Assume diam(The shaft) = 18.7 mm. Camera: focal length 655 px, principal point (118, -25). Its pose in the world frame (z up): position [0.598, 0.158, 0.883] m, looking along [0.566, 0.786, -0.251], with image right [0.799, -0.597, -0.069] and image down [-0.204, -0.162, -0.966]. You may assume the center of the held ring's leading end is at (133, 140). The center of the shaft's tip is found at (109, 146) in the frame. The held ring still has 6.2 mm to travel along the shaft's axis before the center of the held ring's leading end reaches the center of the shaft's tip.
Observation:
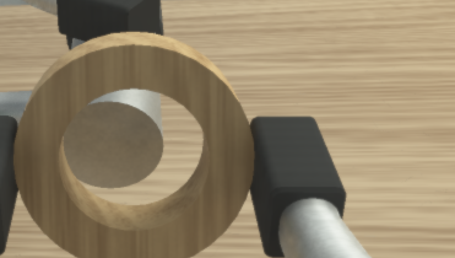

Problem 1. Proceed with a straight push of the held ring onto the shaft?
No. Swing the held ring's rear end 14° further from the camera, pivoting on its leading end. Shift the held ring 0.39 cm to the left and 0.63 cm further from the camera. Then push it straight on.
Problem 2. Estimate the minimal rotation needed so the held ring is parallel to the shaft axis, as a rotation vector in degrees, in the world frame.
[11, -9, -2]
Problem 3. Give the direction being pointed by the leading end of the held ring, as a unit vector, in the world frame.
[0.59, 0.80, -0.08]
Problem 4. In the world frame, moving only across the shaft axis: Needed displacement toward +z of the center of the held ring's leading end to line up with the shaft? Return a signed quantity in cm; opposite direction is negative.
-0.59
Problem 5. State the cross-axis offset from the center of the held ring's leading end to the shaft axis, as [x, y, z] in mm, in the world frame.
[-2.9, 3.5, -5.9]
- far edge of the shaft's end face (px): (108, 188)
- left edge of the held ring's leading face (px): (21, 137)
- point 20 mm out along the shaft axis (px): (105, 235)
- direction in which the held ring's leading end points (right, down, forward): [0.00, -0.17, 0.99]
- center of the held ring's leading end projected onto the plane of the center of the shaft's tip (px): (132, 116)
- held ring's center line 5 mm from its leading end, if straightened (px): (133, 161)
